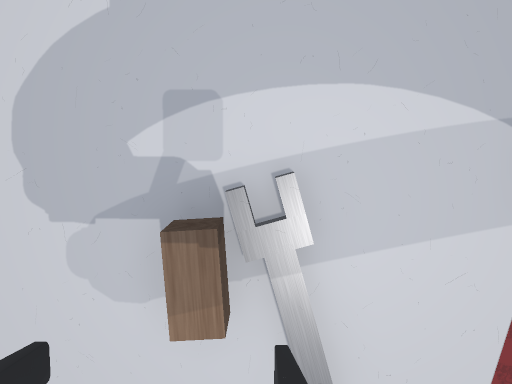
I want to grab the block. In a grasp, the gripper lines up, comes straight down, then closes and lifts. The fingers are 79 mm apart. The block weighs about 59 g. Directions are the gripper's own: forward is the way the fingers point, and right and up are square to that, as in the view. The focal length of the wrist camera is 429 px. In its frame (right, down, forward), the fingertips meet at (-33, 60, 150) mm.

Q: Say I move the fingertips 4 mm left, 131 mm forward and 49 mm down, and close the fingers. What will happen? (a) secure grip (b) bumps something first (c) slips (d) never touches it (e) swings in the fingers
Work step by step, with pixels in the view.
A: Open fingertips: (143, 330) and (261, 332)
Their height above the table: 21 mm
Way in: clear.
The fingers overlap it by 20 mm from their tips.
Width at the pads: 34 mm
Once gripped, the pads press on it head-on.
Weight: about 59 g
Center of mass: (198, 275), 34 mm horizontally from the middle of where it's gripped
The pads can hold that.
Answer: a
